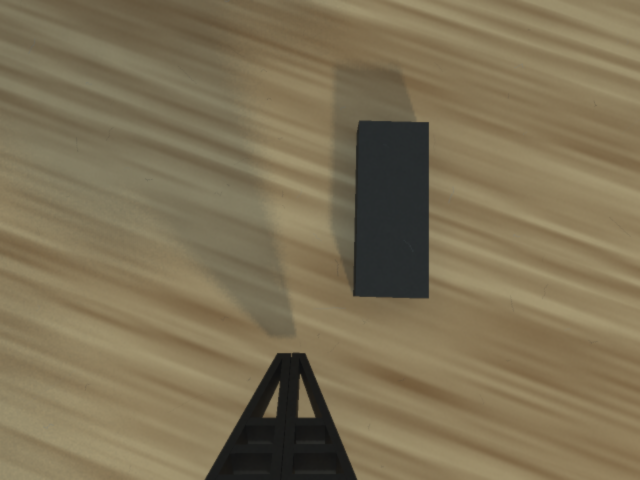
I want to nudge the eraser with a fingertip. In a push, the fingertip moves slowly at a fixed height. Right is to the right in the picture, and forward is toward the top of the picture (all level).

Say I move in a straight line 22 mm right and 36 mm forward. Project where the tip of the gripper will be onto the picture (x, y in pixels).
(364, 239)

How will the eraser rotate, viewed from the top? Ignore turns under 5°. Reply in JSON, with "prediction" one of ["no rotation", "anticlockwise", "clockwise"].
{"prediction": "anticlockwise"}
